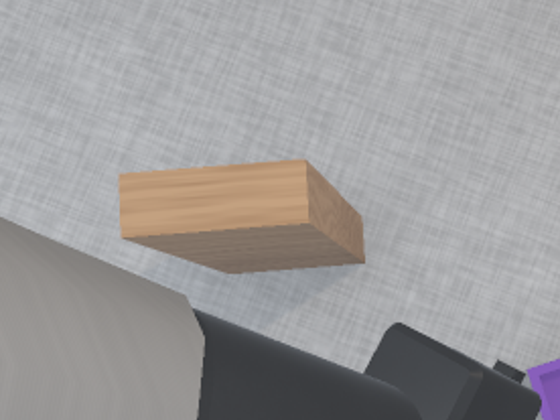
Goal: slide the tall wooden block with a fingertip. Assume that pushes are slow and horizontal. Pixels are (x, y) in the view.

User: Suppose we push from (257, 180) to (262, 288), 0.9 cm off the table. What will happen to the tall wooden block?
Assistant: It slides, and turns counterclockwise by about 50° (seen from above).
